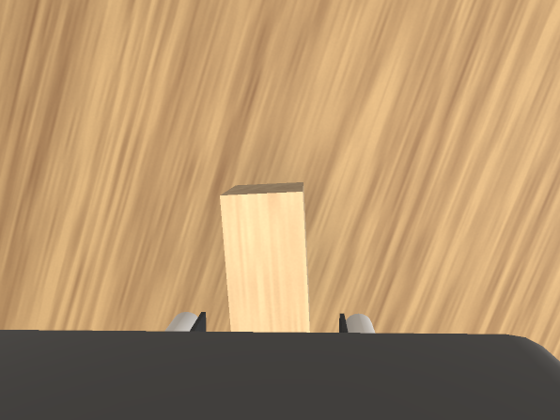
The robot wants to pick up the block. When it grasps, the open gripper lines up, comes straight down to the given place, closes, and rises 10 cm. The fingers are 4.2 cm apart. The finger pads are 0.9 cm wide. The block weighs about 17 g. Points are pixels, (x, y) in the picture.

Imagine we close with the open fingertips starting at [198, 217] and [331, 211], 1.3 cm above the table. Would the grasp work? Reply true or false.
true
